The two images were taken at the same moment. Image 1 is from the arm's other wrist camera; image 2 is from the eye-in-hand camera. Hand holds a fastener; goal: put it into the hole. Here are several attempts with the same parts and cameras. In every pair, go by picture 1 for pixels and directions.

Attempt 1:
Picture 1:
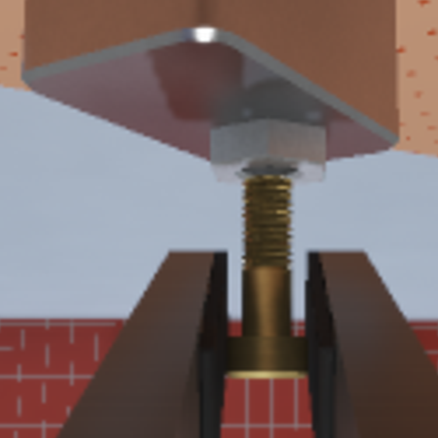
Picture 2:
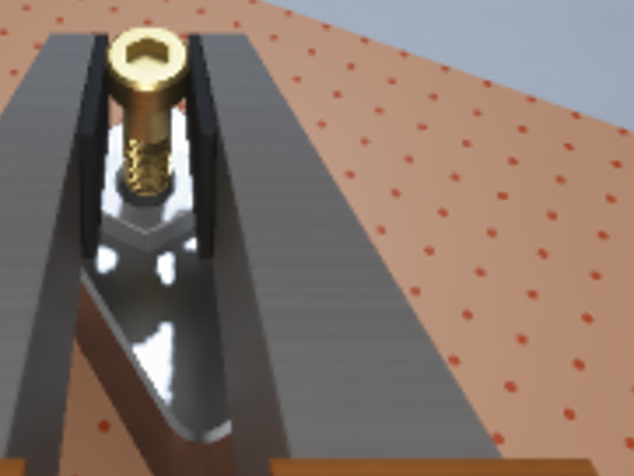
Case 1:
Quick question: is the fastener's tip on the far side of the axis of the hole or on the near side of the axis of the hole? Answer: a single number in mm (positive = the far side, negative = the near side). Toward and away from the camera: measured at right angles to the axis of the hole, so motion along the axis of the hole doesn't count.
0.1
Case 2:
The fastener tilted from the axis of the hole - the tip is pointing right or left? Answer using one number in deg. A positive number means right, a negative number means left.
0
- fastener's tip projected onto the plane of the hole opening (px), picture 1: [267, 174]
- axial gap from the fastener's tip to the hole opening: 1.0 mm

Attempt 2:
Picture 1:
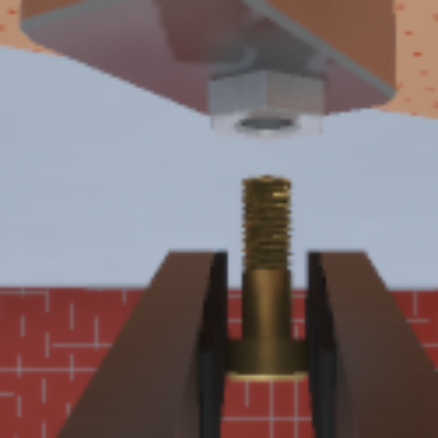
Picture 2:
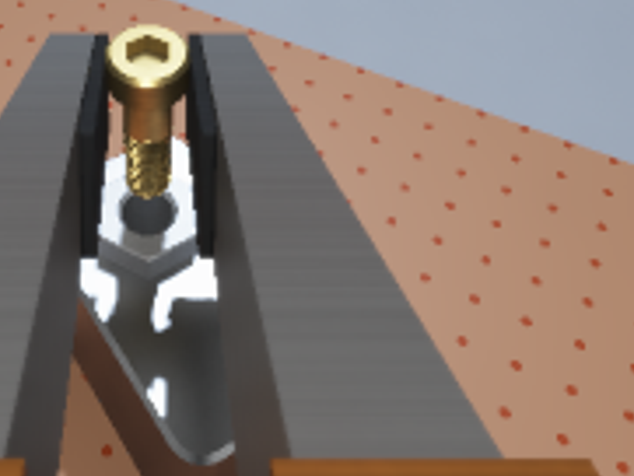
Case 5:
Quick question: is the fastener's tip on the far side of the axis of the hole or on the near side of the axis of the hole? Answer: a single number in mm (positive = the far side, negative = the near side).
0.0
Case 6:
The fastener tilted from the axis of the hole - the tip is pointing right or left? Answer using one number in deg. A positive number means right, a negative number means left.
0
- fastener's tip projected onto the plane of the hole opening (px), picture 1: [266, 127]
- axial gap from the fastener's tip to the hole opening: 8.6 mm
